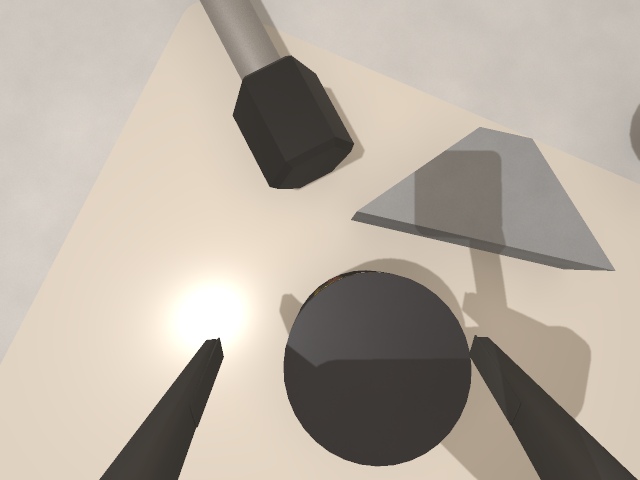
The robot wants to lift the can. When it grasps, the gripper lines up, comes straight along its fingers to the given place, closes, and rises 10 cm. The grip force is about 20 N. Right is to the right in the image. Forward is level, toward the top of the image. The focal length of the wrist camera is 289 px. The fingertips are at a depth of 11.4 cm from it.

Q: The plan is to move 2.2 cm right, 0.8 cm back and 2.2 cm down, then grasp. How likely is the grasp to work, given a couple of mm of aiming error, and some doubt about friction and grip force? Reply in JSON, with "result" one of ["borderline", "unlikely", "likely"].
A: {"result": "borderline"}

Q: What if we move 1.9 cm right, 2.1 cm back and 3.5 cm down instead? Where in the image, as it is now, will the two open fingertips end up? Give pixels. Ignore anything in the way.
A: (282, 369) and (475, 368)

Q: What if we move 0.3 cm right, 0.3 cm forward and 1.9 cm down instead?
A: (241, 328) and (455, 326)

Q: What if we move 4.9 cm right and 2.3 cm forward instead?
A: (346, 287) and (592, 285)

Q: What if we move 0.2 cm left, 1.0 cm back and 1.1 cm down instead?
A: (226, 363) and (454, 361)
